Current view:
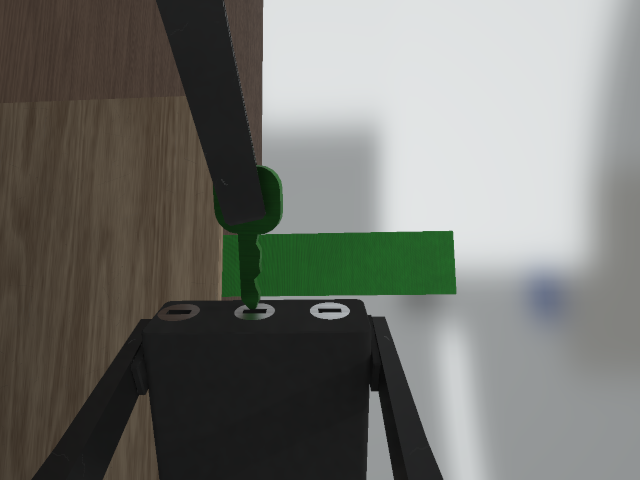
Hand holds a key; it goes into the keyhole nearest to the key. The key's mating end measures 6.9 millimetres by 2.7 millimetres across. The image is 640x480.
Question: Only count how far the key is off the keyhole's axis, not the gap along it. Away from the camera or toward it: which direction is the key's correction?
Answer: Toward the camera.

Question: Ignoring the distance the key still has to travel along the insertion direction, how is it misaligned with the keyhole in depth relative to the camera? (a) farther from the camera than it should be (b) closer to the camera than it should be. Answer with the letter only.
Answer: a

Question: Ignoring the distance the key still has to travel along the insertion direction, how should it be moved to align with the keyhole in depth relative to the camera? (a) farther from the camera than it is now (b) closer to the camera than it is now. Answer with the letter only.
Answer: b

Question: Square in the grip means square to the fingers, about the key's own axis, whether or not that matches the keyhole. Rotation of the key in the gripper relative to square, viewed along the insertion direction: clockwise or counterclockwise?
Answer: Clockwise

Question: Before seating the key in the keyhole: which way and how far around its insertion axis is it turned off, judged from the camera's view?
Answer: clockwise 8.7°

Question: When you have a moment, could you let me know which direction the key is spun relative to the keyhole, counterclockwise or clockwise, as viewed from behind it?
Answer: Clockwise

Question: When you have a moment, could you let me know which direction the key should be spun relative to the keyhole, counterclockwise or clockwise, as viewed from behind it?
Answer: Counterclockwise
